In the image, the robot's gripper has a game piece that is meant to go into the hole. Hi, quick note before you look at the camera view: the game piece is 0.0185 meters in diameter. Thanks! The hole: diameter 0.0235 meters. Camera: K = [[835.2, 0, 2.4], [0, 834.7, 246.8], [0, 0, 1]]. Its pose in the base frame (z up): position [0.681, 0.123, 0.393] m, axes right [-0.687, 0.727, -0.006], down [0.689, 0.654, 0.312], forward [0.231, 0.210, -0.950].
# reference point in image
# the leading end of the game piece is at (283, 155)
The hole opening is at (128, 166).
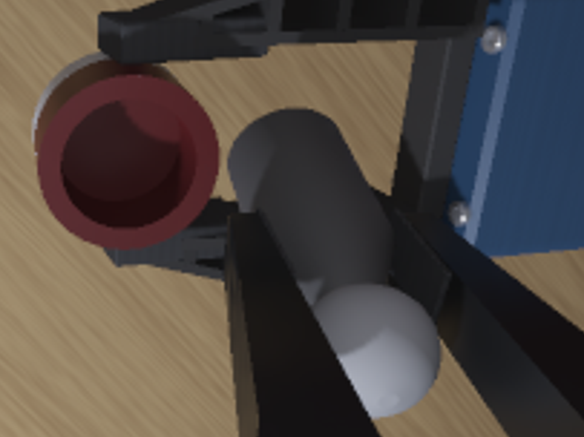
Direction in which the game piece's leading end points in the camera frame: [0.02, -0.64, 0.77]
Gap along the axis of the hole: 7 mm
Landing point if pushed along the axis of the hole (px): (272, 144)
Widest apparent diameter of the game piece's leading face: 112 px
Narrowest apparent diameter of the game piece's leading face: 84 px
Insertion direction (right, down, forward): [0.00, -0.39, 0.92]
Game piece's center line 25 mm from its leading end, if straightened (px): (340, 208)
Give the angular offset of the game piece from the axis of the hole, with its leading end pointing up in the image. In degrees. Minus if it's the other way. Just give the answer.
17
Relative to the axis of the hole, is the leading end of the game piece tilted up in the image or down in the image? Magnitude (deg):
17° up
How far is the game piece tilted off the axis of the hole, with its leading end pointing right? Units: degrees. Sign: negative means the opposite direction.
1
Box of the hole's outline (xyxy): [61, 99, 196, 228]
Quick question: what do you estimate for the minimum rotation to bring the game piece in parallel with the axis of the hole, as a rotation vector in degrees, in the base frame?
[10, -13, 0]
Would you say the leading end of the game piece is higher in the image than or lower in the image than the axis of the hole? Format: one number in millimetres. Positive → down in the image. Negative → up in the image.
-4
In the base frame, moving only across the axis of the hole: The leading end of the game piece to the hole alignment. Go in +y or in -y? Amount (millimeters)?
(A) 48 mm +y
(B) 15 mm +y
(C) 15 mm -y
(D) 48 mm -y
C
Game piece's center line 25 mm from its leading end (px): (325, 253)
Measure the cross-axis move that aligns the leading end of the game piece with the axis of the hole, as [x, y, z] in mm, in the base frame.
[19.6, -15.0, -0.1]
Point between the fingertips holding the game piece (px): (321, 233)
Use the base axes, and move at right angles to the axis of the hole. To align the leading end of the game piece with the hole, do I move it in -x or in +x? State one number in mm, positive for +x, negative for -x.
20
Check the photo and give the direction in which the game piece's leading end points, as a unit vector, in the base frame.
[-0.28, -0.24, -0.93]
